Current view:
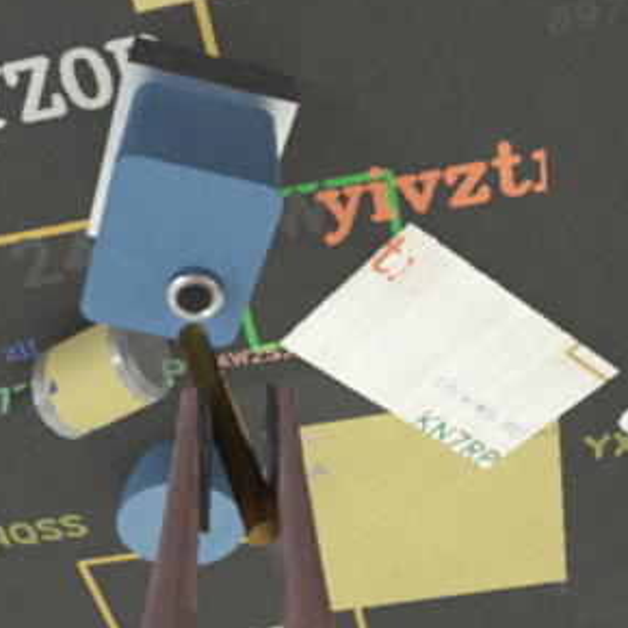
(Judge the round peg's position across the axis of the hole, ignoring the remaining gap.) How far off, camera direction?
4 mm too far from the camera.
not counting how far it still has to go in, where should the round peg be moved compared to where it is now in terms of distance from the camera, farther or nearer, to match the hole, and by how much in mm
nearer, 4 mm
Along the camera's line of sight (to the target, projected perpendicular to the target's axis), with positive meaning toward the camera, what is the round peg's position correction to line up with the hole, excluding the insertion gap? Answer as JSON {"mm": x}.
{"mm": 4}
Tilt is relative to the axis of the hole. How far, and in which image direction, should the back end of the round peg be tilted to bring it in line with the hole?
18° to the left
